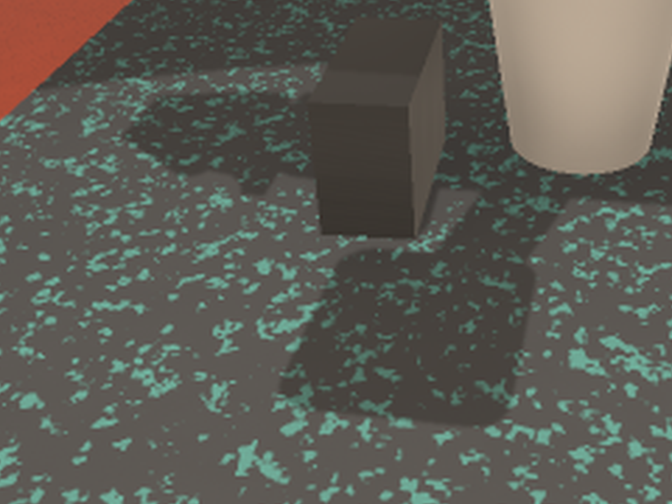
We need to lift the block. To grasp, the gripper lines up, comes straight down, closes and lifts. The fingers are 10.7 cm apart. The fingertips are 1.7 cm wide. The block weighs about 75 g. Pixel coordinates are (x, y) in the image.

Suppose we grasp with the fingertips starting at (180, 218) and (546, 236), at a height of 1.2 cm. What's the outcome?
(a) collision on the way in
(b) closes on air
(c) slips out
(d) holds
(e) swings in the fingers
b
